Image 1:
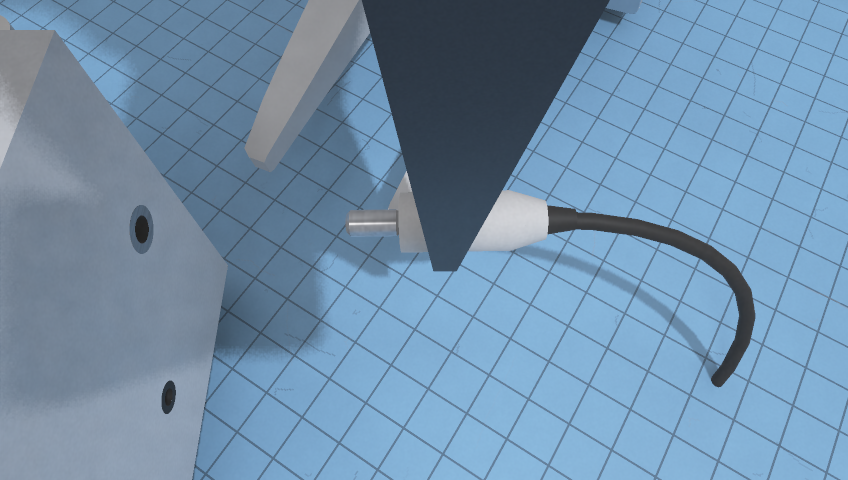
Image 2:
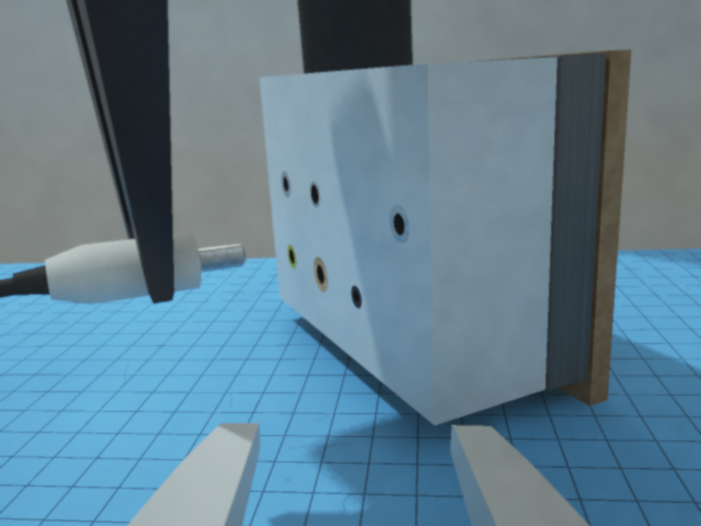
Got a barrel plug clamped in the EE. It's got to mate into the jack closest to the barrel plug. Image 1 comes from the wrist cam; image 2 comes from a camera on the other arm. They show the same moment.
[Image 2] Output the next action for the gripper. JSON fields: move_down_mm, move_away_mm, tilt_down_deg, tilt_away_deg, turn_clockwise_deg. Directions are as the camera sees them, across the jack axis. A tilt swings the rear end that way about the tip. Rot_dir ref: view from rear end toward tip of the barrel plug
{"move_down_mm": -0.8, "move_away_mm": 1.4, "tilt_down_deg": 2, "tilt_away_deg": 1, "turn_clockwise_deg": 0}
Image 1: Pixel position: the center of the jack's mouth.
[141, 229]
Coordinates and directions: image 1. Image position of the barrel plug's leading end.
[347, 223]
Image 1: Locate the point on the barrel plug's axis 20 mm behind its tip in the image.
[445, 221]
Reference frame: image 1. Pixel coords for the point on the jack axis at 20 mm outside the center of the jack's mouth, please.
[240, 229]
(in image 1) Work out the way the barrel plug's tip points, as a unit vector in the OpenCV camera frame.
[-1.00, 0.02, 0.04]
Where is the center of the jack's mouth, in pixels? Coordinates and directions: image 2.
[399, 224]
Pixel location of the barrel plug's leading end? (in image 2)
[243, 254]
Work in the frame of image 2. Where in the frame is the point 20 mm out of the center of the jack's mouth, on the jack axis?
[327, 236]
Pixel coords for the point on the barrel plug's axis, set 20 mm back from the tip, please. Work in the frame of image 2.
[152, 266]
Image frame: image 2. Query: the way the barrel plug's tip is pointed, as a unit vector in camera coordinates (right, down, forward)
[0.90, -0.13, 0.41]
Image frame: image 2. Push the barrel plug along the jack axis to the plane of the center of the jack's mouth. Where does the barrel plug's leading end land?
[402, 227]
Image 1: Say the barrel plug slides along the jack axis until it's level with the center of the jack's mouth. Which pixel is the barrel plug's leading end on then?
[144, 223]
